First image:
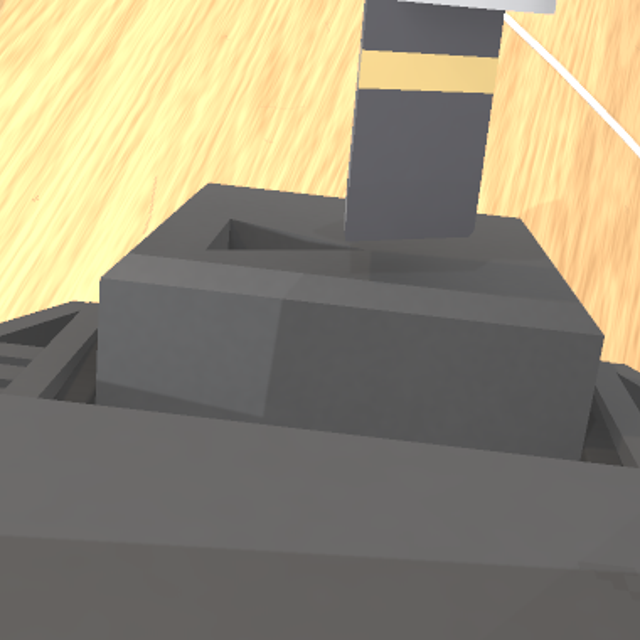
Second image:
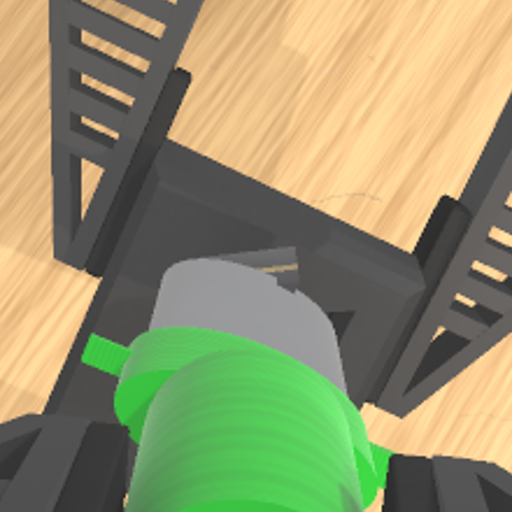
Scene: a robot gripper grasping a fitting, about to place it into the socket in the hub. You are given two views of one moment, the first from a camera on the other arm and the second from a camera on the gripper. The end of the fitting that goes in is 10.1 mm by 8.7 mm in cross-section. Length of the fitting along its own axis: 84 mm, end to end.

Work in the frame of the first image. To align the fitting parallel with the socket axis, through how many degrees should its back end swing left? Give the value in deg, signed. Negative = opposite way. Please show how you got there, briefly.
Tip at (387, 229)
10 mm back along its center line: (404, 75)
If it were straight, that would be at (406, 74)
The difference has a component of 2.4 px left
At about 15.61 px/mm, that's 2.4 / 15.61 = 0.2 mm
Its back end leans asin(0.2 / 10) = 1° that way, so its tip points right
Answer: -1

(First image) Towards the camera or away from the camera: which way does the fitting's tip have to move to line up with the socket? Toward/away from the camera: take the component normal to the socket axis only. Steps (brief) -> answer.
The first image: tip at (387, 229), socket at (268, 238)
The second image: tip at (250, 278), socket at (300, 346)
Let g be the gap along the axis, d the offset away from the first image's camera, and s the offset to the right in the first image
s ≈ 8.2 mm
In the first image it looks 1.4 mm out along the axis: 0.98 g + 0.19 d - 0.01 s = 1.4
In the second image it looks -7.2 mm out along the axis: 0.29 g + 0.88 d - 0.39 s = -7.2
Solving: g = 2.6 mm, d = -5.4 mm
Answer: away

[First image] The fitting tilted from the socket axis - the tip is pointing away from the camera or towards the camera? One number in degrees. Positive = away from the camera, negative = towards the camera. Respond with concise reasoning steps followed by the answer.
If it were straight, the fitting would be seen about 80° from end-on
It's seen about 78° from end-on
Its back end leans 80 - 78 = 2° towards the camera, so its tip points away from the camera
Answer: 2
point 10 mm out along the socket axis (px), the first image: (280, 96)
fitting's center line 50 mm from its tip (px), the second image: (247, 426)
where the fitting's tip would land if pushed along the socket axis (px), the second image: (250, 272)
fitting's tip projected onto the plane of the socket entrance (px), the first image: (382, 266)
